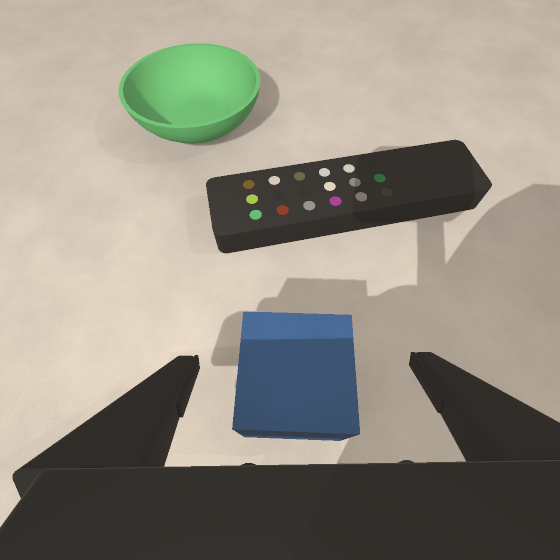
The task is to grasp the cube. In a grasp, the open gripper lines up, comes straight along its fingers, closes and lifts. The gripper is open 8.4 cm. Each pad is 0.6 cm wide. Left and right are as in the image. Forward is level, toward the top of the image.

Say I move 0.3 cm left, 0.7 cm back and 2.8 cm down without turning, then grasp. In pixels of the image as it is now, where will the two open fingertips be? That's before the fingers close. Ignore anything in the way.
[205, 391] and [386, 388]

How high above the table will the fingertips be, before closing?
0.9 cm

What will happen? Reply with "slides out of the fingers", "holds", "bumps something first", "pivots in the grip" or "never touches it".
holds

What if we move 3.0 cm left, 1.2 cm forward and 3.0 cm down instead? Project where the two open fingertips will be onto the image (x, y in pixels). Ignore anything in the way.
[155, 353] and [324, 350]

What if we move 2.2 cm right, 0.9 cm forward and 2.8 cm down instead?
[259, 358] and [432, 356]

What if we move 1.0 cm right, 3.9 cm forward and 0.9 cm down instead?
[234, 285] and [409, 283]

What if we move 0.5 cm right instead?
[211, 361] and [421, 358]
